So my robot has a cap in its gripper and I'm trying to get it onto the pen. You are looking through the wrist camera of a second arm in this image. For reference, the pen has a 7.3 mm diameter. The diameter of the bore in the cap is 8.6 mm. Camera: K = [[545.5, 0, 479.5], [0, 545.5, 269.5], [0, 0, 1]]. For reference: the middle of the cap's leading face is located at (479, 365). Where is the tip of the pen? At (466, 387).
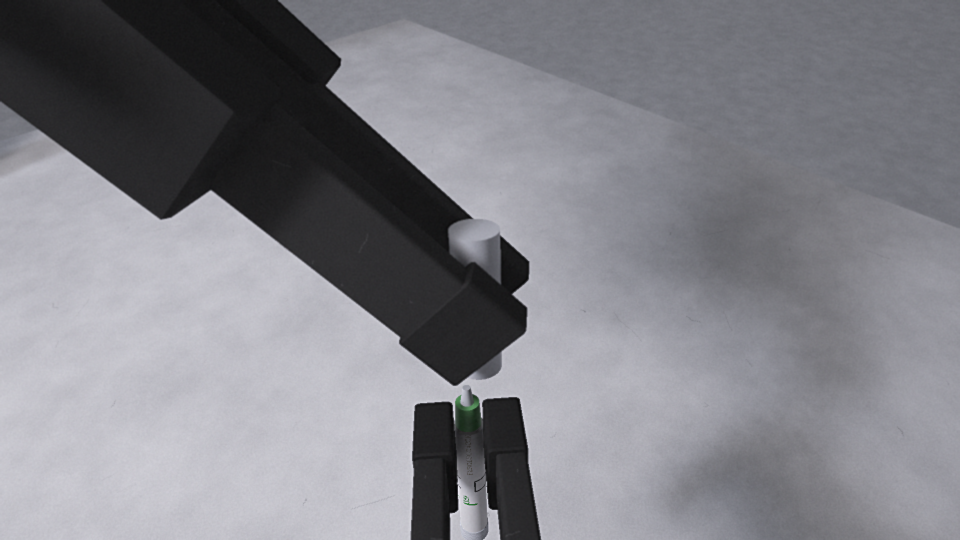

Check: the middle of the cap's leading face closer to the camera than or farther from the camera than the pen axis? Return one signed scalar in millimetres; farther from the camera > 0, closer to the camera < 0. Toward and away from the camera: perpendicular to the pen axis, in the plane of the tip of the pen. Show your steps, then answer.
Leading end at (479, 365), pen at (466, 387)
Gap along the axis ≈ 7.3 mm
Pushed straight on, it lands at (480, 387)
Its miss has a component of 0.7 px closer to the camera
Scale that way ≈ 2.58 px/mm
Offset = 0.7 / 2.58 = 0.3 mm
Answer: -0.3
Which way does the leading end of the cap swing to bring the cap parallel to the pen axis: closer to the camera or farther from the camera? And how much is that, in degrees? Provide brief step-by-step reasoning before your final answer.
If it were straight, the cap would be seen about 51° from end-on
It's seen about 51° from end-on
Its back end leans 51 - 51 = 0°
Answer: 0 deg
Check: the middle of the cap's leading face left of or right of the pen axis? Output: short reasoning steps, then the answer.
Leading end at (479, 365), pen at (466, 387)
Gap along the axis ≈ 7.3 mm
Pushed straight on, it lands at (480, 387)
Its miss has a component of 14.0 px right
Scale that way ≈ 3.8 px/mm
Offset = 14.0 / 3.8 = 3.7 mm
Answer: Right
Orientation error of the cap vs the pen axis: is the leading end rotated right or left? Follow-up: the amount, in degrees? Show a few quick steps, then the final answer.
Leading end at (479, 365)
30 mm back along its center line: (475, 263)
If it were straight, that would be at (475, 263)
The difference has a component of 0.0 px right
At about 4.36 px/mm, that's 0.0 / 4.36 = 0.0 mm
Its back end leans asin(0.0 / 30) = 0° that way
Answer: 0 deg
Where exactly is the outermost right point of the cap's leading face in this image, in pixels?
(501, 364)
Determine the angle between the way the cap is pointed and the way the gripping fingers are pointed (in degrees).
45 deg
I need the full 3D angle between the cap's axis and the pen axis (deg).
0 deg
